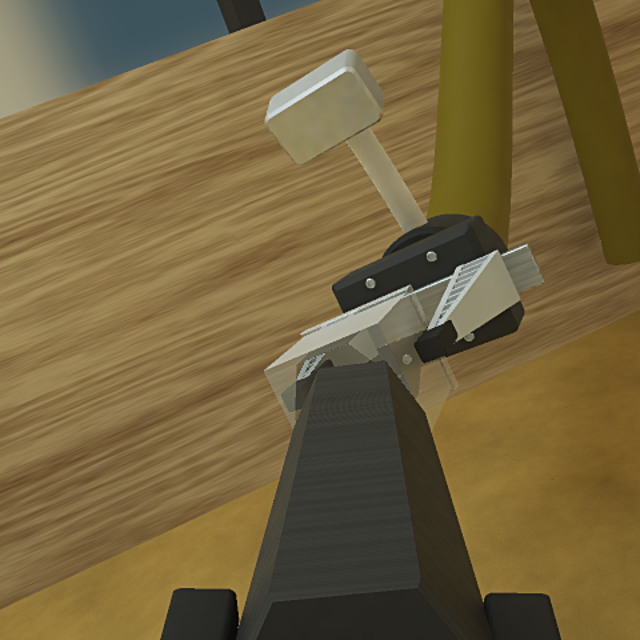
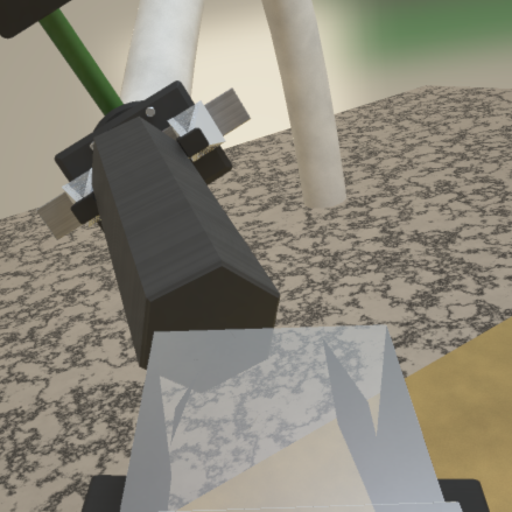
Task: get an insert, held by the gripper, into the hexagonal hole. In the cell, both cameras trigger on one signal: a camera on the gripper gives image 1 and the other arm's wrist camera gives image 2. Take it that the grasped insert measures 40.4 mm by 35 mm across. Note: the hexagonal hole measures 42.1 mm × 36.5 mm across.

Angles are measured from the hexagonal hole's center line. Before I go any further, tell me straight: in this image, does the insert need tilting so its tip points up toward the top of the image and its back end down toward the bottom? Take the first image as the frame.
Yes

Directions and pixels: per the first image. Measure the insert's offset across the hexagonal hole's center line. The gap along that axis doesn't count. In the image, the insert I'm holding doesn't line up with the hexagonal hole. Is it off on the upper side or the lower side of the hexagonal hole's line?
upper

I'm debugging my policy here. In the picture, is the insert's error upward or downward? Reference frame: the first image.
Upward

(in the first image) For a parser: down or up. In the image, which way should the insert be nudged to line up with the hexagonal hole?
down

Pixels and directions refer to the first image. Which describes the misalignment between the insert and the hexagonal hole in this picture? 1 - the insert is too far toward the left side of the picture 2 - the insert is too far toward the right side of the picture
2

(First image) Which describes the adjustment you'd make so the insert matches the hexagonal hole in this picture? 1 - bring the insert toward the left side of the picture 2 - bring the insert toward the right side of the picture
1

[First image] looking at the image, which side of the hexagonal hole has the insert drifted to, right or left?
right

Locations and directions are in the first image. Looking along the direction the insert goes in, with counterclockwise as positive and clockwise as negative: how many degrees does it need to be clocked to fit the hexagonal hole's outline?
18.9°

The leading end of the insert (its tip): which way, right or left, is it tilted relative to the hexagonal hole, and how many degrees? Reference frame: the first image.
Left, 15.6°

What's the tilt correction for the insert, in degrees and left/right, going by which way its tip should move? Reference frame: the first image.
15.6° right
